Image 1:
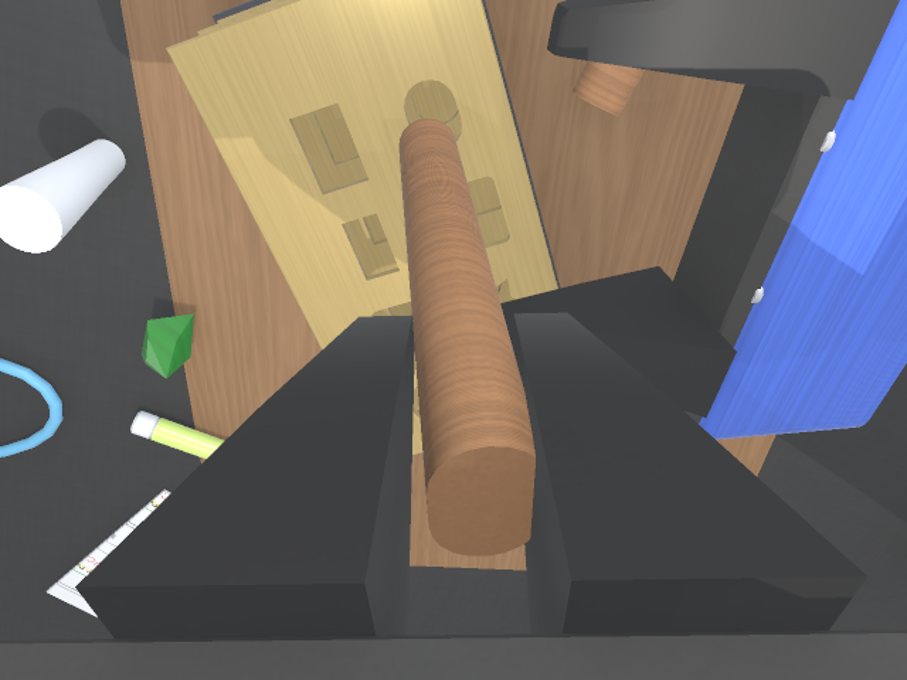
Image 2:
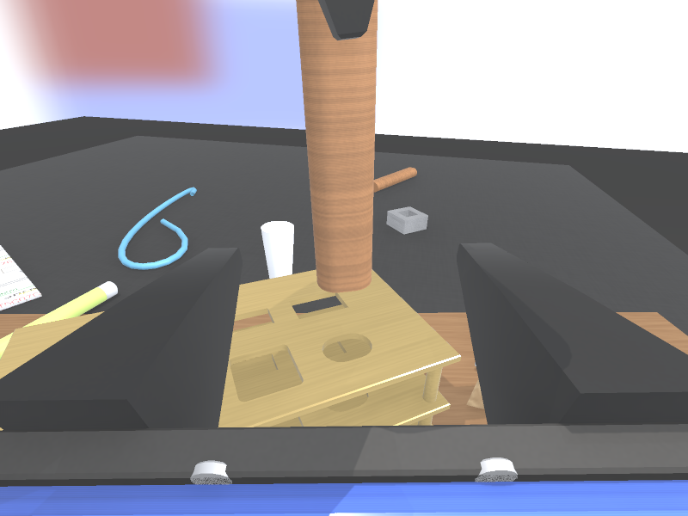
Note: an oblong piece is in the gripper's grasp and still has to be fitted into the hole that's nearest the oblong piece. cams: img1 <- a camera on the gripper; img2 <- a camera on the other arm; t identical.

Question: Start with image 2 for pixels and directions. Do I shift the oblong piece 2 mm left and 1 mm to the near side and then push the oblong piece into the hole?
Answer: No. That move goes the wrong way. Swing the oblong piece's tail end 2 degrees right and 5 degrees to the far side, pivoting on its tip. Roll it 16 degrees counterclockwise, as seen from its tail end. Move the oblong piece 2 mm right and 1 mm to the near side. Then slide it straight in.
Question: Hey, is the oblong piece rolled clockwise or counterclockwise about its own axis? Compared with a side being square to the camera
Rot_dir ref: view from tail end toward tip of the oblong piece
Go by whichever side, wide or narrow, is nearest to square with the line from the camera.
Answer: counterclockwise
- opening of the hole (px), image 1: [433, 116]
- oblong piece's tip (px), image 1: [428, 157]
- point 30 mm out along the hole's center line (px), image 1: [431, 155]
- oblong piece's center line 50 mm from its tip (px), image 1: [448, 277]
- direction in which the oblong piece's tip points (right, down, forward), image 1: [-0.09, -0.59, 0.80]
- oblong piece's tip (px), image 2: [344, 279]
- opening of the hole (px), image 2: [347, 346]
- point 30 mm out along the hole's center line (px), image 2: [350, 271]
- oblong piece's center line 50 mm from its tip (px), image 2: [340, 110]
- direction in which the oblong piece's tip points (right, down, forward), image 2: [0.02, 0.84, 0.55]
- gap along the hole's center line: 27 mm
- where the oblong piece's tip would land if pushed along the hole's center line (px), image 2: [342, 345]
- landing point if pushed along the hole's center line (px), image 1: [430, 123]
